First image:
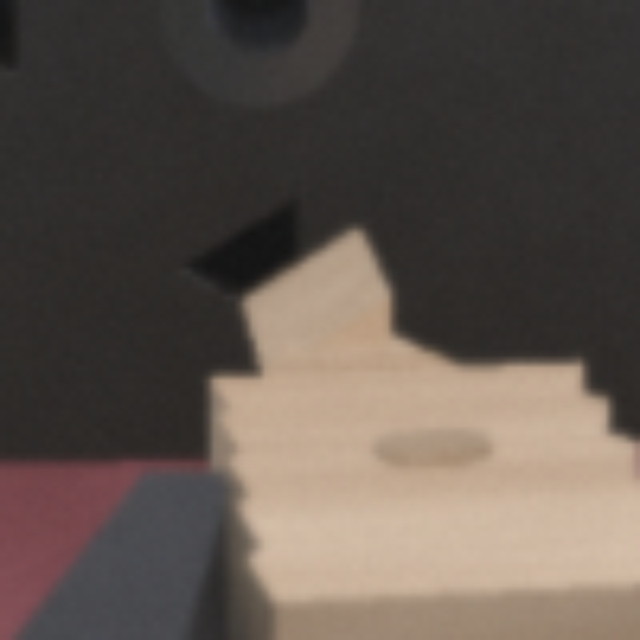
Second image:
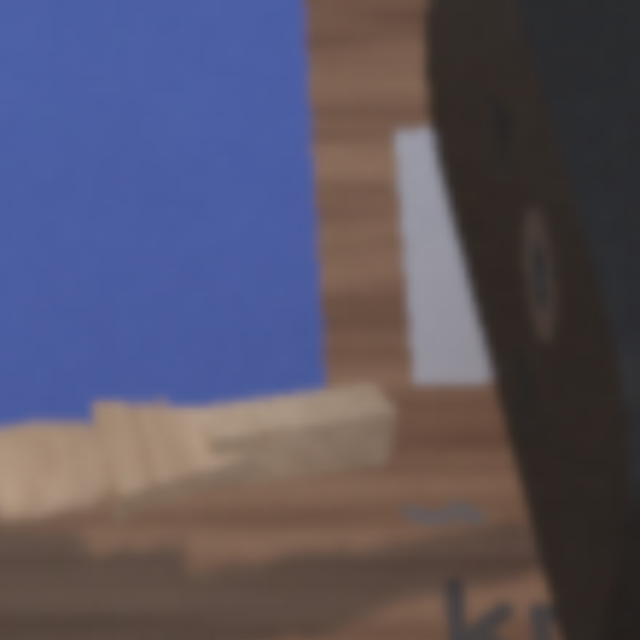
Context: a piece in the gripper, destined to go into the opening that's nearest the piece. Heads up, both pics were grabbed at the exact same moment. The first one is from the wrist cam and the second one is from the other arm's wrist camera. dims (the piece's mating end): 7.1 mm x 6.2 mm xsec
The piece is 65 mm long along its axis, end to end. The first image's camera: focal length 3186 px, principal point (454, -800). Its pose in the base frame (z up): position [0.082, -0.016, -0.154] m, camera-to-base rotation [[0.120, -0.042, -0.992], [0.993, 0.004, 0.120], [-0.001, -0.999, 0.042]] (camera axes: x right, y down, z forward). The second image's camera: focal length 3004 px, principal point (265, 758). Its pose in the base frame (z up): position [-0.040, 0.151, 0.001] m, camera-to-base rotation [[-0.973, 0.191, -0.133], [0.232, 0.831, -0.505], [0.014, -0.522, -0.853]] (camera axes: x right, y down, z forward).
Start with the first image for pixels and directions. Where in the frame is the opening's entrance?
(258, 267)

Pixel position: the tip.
(319, 296)

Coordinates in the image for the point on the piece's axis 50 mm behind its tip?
(434, 595)

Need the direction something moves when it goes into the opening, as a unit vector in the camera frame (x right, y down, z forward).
[-0.05, 0.04, 1.00]

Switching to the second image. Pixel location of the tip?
(386, 419)

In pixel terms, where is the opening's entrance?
(524, 385)

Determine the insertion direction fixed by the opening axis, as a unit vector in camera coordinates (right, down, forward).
[0.99, -0.13, 0.10]

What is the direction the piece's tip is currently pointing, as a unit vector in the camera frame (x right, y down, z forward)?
[0.97, -0.16, 0.20]

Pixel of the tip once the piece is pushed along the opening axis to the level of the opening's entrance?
(534, 401)

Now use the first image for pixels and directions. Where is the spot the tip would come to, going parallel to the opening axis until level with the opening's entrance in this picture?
(318, 227)

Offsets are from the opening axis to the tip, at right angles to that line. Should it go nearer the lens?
No

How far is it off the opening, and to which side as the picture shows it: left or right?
3.5 mm to the right

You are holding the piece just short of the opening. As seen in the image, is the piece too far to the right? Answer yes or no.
Yes

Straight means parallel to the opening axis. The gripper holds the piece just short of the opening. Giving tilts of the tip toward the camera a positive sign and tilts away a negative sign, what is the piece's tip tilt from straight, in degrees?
-4.0°

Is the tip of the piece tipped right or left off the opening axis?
Left

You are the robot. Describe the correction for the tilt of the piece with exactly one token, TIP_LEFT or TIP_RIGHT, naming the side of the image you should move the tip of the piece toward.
TIP_RIGHT

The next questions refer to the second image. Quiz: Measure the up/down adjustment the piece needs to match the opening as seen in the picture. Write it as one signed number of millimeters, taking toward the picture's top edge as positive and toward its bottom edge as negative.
+1.4 mm

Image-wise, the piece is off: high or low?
Low
